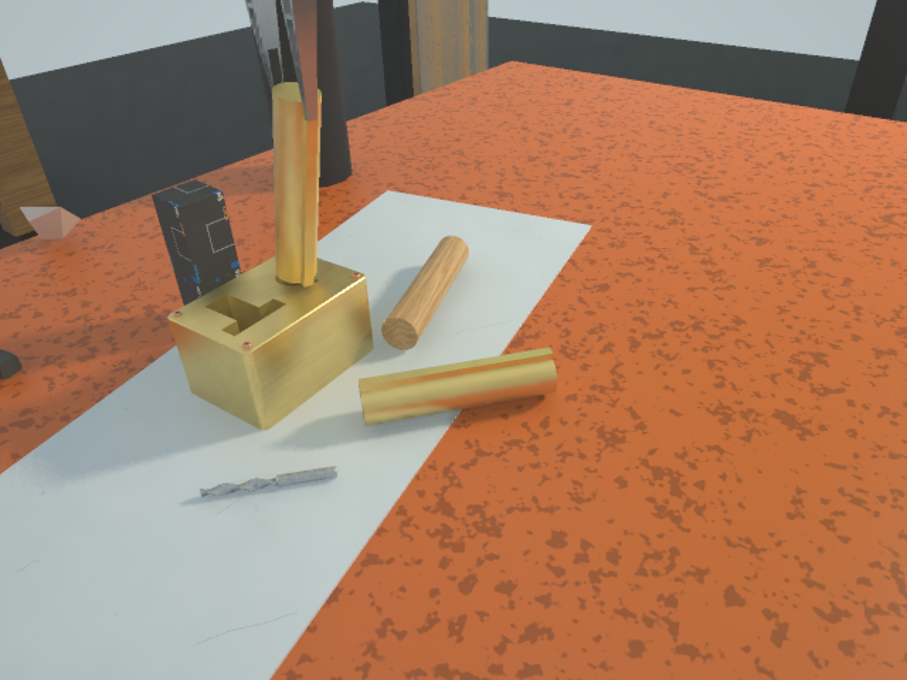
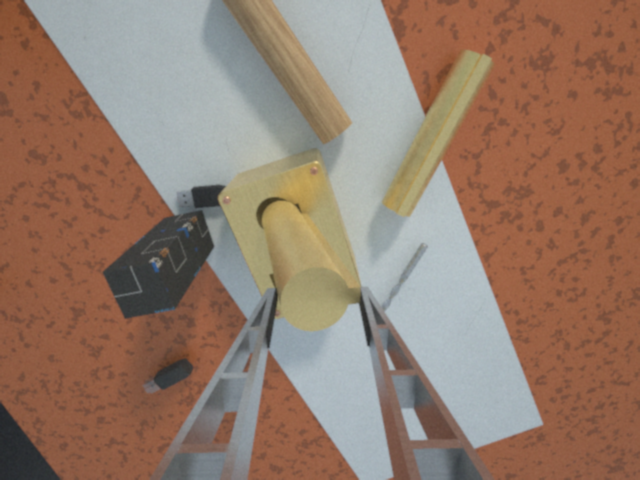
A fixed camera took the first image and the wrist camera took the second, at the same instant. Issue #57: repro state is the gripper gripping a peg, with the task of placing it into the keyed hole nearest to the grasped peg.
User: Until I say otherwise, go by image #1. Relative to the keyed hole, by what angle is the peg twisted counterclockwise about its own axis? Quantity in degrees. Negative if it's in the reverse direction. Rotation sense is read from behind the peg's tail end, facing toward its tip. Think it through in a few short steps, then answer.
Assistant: Across its tip, its midline runs from (277, 276) to (313, 266)
Matched to the keyed hole, that would run from (281, 279) to (310, 263)
So it's rolled about 18° clockwise
Answer: -18
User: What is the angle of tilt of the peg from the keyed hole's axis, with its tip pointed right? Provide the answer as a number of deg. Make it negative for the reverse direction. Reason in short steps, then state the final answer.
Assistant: Tip at (296, 271)
50 mm back along its center line: (296, 199)
If it were straight, that would be at (282, 194)
The difference has a component of 13.0 px right
At about 1.8 px/mm, that's 13.0 / 1.8 = 7.2 mm
Its tail end leans asin(7.2 / 50) = 8° that way, so its tip points left
Answer: -8
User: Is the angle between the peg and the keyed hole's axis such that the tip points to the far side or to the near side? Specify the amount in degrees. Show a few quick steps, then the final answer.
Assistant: If it were straight, the peg would be seen about 62° from end-on
It's seen about 54° from end-on
Its tail end leans 62 - 54 = 8° to the near side, so its tip points to the far side
Answer: Far side, 8°
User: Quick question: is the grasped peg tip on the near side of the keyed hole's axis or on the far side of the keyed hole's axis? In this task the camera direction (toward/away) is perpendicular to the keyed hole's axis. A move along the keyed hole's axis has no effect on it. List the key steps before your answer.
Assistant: Image #1: tip at (296, 271), keyed hole at (295, 275)
Image #2: tip at (281, 219), keyed hole at (275, 215)
Let g be the gap along the axis, d the offset away from image #1's camera, and s the offset to the right in image #1
s ≈ 0.7 mm
In image #1 it looks 2.5 mm out along the axis: 0.88 g + 0.48 d = 2.5
In image #2 it looks 4.2 mm across the axis (right is positive): -1.0 d + 0.06 s = 4.2
Solving: g = 5.1 mm, d = -4.2 mm
Answer: Near side
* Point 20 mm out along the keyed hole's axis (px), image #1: (290, 246)
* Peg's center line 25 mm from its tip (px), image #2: (286, 230)
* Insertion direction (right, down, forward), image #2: [-0.01, -0.38, 0.92]
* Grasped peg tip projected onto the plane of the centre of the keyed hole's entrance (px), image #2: (282, 217)
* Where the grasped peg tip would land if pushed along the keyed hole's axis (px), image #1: (297, 278)
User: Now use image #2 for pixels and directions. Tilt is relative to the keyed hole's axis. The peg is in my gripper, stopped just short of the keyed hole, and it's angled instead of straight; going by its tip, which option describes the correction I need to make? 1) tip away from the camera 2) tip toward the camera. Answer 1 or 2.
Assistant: 2
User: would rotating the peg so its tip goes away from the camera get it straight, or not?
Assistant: no
